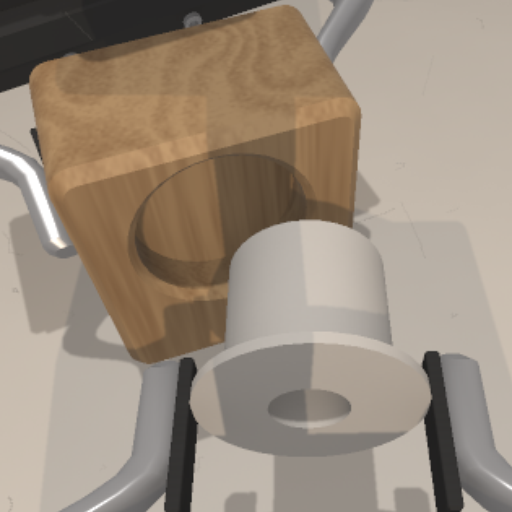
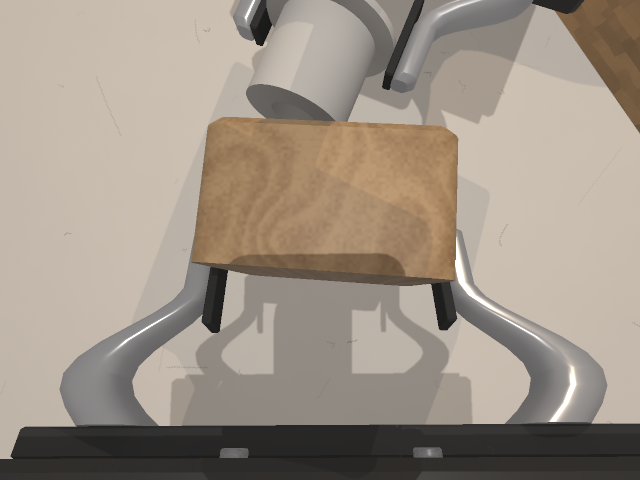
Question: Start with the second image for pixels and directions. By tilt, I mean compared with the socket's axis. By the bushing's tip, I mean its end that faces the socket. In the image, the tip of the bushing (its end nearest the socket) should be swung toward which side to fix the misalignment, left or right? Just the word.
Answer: right
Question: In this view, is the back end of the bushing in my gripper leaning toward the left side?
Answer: No
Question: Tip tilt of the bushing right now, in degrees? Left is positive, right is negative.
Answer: +18°
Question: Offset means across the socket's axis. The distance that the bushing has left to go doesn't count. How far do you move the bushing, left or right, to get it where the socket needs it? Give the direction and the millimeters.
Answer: 11.9 mm right
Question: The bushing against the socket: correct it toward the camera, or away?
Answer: toward the camera
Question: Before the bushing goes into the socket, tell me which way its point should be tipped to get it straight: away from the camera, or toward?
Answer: Toward
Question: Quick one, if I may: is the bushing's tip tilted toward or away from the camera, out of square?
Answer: Away
